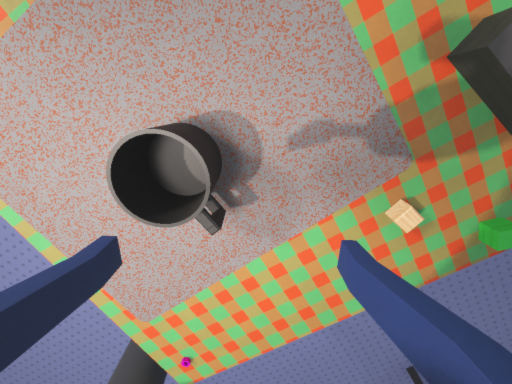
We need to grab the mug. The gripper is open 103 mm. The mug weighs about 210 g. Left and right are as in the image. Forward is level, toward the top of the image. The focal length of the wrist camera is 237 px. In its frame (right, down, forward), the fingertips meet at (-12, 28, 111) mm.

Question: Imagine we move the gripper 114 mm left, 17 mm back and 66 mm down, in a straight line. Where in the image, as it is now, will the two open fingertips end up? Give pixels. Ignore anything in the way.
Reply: (19, 219) and (157, 222)

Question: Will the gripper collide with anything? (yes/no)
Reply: no
